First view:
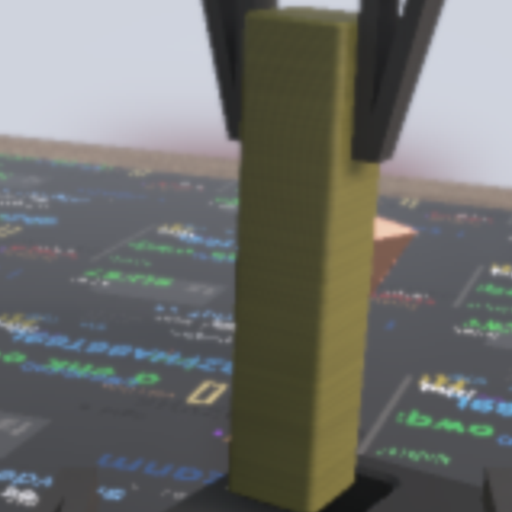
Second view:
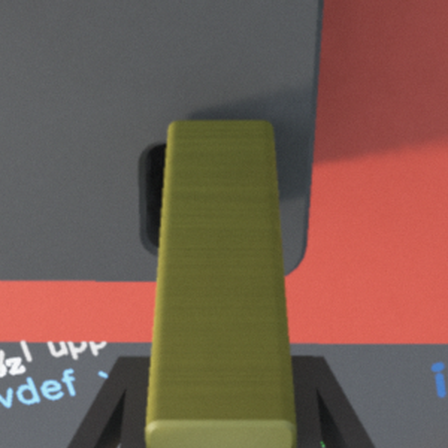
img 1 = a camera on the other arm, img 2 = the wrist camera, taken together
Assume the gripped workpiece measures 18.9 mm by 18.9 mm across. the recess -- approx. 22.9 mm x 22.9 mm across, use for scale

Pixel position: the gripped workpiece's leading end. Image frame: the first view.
[291, 487]
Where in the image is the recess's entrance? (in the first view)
[323, 484]
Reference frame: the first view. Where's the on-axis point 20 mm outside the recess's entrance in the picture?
[330, 391]
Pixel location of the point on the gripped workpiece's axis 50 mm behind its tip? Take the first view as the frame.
[306, 234]
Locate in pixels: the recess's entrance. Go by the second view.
[206, 201]
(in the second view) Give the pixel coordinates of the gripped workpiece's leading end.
[220, 166]
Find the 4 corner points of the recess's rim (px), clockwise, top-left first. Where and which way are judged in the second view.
[144, 146], [269, 147], [264, 253], [146, 252]
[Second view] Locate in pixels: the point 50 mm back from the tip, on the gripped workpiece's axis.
[221, 319]
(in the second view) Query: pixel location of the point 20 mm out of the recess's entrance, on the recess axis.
[206, 258]
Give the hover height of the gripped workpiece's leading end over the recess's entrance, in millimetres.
2 mm
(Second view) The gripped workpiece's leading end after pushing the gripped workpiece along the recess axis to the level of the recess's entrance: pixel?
[220, 160]
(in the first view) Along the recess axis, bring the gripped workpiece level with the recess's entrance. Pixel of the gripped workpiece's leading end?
[290, 496]
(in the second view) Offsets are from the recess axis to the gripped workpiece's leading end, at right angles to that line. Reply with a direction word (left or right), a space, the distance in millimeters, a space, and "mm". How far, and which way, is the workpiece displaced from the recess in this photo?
right 3 mm
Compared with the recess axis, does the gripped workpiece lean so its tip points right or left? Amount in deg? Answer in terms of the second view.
right, 1°
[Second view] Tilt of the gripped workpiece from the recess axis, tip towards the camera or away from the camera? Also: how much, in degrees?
away, 1°
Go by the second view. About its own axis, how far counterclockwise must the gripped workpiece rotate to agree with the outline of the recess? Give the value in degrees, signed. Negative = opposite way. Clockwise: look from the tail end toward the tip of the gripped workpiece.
-1
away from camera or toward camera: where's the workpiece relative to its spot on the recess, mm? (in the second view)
toward camera, 9 mm
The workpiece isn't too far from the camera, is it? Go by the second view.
No, it isn't.
